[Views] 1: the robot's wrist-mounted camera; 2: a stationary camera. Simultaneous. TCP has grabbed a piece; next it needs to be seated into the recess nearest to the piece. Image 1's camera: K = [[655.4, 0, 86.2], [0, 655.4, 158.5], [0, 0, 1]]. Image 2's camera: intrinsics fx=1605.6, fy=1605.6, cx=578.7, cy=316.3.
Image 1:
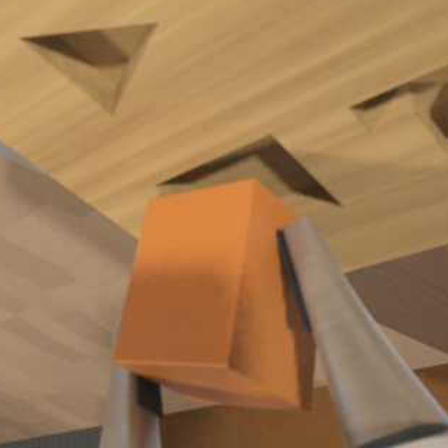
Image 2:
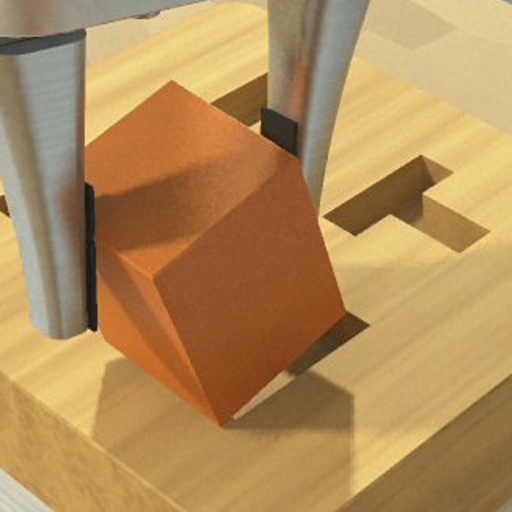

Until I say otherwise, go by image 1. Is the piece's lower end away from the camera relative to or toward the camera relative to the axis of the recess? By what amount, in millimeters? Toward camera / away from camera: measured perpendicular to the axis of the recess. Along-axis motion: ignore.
2.8 mm away

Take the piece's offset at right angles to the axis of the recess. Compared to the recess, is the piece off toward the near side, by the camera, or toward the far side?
Toward the far side, 2.8 mm.

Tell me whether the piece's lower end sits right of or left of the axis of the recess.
left

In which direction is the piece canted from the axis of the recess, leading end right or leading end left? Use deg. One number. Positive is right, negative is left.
9

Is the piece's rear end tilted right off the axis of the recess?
no

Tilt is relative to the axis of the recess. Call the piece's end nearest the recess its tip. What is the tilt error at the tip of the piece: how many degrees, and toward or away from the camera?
9° toward the camera

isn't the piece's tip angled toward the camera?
yes
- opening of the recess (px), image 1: (248, 196)
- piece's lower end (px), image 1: (235, 217)
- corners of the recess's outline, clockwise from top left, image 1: (154, 185), (270, 133), (343, 206), (230, 245)
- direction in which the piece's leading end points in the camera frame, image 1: [0.24, -0.85, 0.46]
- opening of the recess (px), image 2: (244, 330)
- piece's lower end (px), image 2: (226, 328)
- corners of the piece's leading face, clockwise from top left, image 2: (106, 342), (231, 236), (346, 313), (221, 428)
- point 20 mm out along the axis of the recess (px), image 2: (229, 234)
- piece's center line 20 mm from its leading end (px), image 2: (193, 248)
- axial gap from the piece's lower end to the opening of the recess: 3.7 mm
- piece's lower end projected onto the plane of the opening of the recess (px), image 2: (229, 345)
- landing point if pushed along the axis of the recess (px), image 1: (235, 203)
